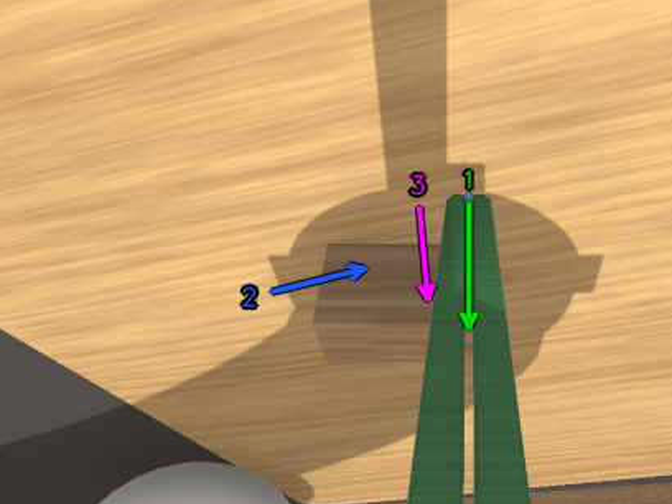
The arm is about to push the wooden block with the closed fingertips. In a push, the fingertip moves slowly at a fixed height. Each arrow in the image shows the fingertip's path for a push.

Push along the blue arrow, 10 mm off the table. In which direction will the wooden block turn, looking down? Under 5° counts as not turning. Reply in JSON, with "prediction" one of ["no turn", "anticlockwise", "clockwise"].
{"prediction": "clockwise"}
